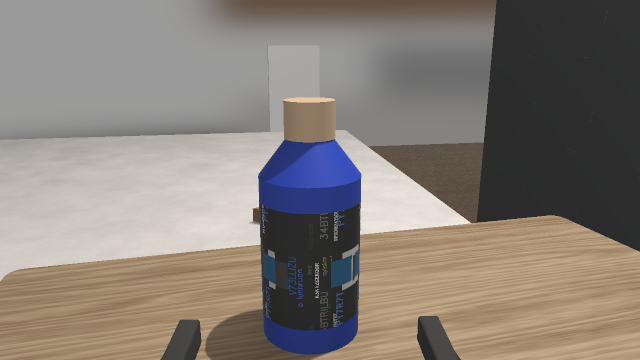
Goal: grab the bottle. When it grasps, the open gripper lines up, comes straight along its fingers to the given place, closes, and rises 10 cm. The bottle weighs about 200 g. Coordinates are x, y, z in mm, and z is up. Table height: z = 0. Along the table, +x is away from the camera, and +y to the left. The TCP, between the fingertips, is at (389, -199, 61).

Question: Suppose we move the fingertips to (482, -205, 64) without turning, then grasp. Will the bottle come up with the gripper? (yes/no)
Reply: yes

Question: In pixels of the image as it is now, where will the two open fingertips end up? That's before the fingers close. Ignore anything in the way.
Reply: (252, 232) and (396, 230)

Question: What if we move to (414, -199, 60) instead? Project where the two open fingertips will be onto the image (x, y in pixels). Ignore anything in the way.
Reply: (215, 299) and (405, 296)

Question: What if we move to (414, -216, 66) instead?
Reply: (254, 286) and (444, 283)

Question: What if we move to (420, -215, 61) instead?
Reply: (253, 290) and (438, 287)
